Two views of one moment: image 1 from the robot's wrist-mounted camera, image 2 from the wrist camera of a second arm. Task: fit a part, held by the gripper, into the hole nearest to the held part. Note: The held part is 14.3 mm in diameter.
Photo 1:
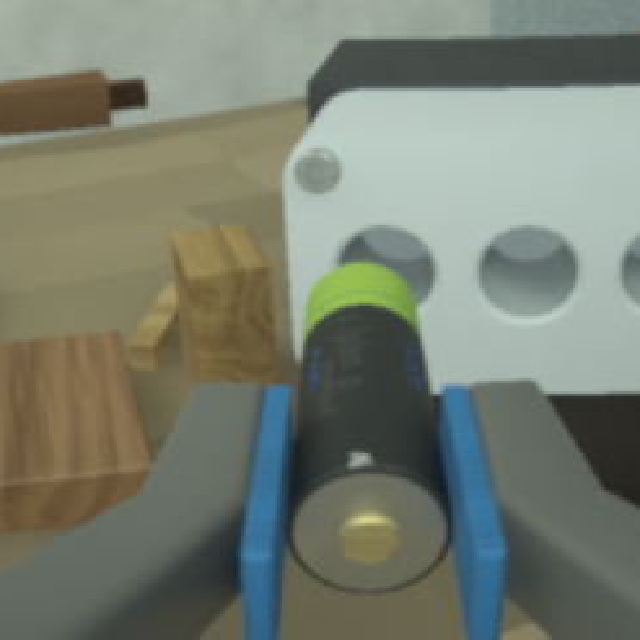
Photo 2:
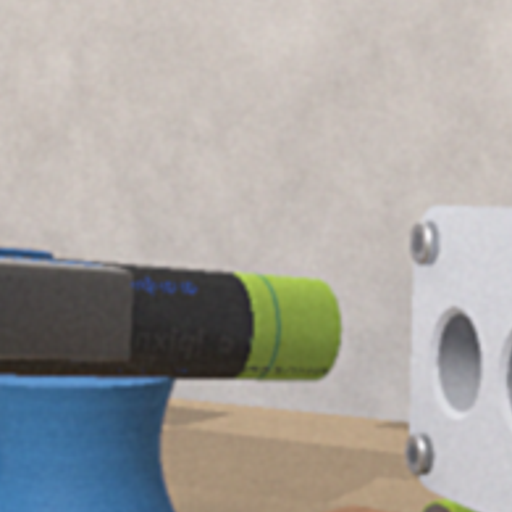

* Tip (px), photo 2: (316, 330)
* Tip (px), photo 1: (361, 312)
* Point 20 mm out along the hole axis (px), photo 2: (331, 367)
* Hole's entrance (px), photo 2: (454, 363)
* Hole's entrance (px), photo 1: (384, 276)

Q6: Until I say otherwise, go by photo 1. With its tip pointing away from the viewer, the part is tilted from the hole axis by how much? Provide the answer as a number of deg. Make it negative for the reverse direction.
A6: 7

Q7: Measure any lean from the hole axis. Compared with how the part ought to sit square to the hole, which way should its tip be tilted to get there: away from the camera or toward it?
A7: Toward it

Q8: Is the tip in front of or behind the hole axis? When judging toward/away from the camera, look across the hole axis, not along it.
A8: In front
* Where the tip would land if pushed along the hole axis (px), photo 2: (455, 328)
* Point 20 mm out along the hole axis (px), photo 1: (365, 338)

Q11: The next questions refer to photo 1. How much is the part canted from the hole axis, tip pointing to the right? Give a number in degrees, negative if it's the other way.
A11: -8

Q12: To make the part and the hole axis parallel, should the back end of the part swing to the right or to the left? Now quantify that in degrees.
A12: 8° left
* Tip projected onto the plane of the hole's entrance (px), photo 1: (383, 244)
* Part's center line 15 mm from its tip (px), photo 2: (220, 325)

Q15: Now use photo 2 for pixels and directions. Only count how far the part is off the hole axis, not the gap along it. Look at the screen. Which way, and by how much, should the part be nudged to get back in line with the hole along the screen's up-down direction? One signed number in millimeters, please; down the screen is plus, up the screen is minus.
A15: +5.2 mm

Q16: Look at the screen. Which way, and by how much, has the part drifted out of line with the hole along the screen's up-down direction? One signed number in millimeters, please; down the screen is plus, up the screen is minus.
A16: -5.2 mm

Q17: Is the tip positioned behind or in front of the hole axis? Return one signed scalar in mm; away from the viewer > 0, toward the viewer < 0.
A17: -0.6
